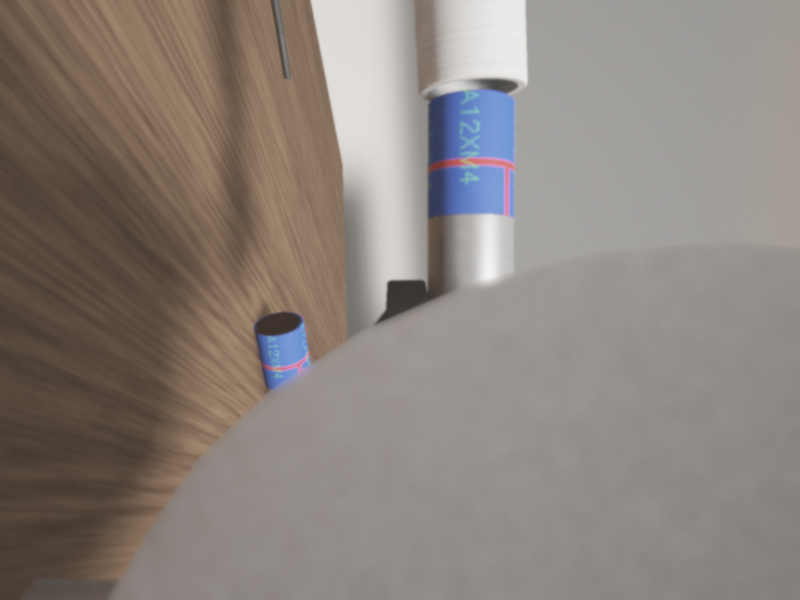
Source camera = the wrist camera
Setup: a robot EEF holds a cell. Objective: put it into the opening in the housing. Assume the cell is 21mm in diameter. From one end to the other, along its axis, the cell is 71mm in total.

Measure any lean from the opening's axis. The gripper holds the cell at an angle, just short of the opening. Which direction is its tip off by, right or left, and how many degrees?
Right, 3 degrees

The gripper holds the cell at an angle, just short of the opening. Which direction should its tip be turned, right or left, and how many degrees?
Left, 3 degrees

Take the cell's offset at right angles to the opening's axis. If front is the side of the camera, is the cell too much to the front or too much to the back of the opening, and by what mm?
Too much to the back, 3.1 mm.

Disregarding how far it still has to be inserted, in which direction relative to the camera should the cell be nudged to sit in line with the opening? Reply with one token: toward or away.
toward

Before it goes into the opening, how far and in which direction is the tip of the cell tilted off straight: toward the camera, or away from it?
6° away from the camera

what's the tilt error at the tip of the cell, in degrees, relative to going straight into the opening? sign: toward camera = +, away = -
-6°
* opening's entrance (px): (472,91)
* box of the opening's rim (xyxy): [427, 78, 518, 101]
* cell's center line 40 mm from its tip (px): (470,267)
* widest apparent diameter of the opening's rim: 92 px
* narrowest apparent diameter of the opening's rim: 21 px
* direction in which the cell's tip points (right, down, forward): [0.00, -1.00, -0.03]
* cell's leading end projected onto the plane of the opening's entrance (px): (470,94)
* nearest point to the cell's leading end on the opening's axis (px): (472,100)
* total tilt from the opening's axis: 7°
